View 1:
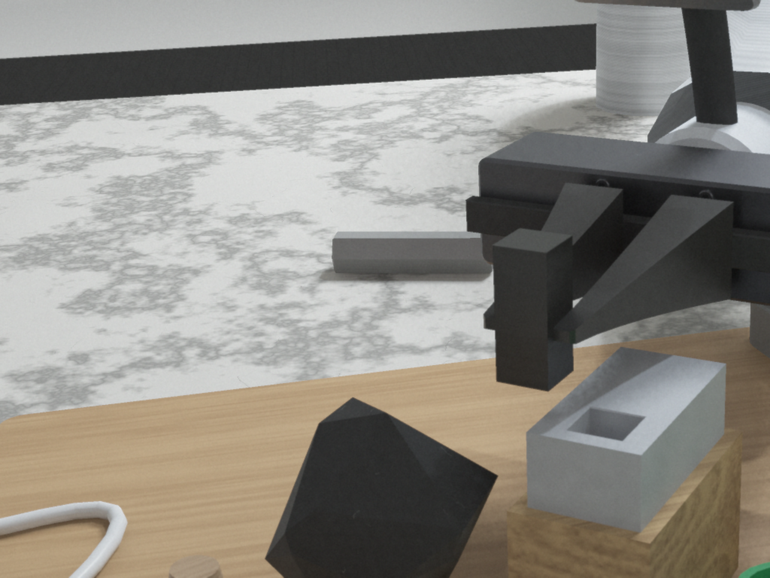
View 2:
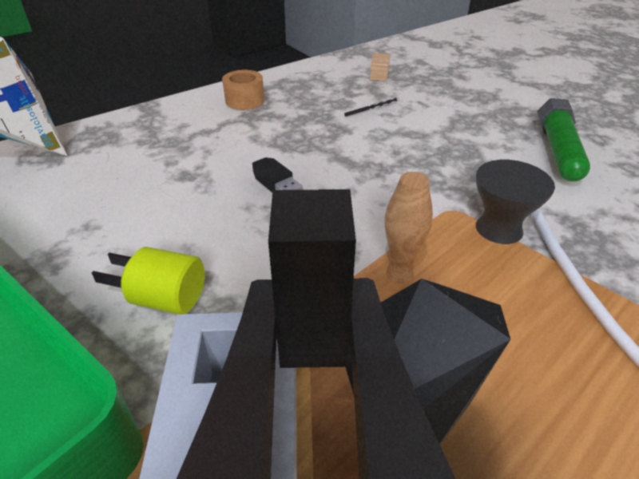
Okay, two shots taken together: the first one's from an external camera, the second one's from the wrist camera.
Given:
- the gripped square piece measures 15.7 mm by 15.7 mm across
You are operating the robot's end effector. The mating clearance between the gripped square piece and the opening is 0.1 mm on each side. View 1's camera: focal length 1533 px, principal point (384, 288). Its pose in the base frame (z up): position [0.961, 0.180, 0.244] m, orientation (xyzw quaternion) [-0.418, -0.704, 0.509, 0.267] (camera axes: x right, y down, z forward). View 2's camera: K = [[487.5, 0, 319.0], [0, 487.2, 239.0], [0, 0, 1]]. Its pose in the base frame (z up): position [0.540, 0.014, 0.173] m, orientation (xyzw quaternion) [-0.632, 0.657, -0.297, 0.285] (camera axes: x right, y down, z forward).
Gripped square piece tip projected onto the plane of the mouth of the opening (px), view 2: (313, 360)
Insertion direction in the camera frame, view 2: [0.00, 0.75, 0.66]
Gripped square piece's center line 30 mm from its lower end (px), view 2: (312, 248)
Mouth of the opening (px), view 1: (605, 423)
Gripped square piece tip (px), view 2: (313, 339)
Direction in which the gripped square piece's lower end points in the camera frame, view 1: [0.05, 0.94, 0.34]
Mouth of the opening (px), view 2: (228, 354)
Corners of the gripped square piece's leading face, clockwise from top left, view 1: (496, 381), (522, 361), (573, 370), (548, 391)
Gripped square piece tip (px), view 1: (535, 376)
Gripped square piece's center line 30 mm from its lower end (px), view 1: (533, 272)
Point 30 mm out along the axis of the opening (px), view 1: (605, 318)
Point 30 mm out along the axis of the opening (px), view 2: (211, 272)

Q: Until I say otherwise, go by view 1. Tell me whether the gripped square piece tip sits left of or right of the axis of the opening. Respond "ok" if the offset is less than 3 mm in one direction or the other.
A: Left

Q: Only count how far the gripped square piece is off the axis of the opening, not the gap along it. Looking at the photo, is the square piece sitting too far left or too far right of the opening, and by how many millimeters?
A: Too far left, 18.7 mm
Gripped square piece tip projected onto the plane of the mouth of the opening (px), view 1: (535, 405)
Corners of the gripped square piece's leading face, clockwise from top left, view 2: (282, 315), (343, 314), (347, 366), (279, 368)

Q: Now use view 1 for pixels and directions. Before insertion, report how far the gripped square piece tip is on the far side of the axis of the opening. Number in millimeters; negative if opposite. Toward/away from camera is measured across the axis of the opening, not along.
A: 11.6

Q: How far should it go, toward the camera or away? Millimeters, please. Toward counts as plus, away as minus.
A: +11.6 mm
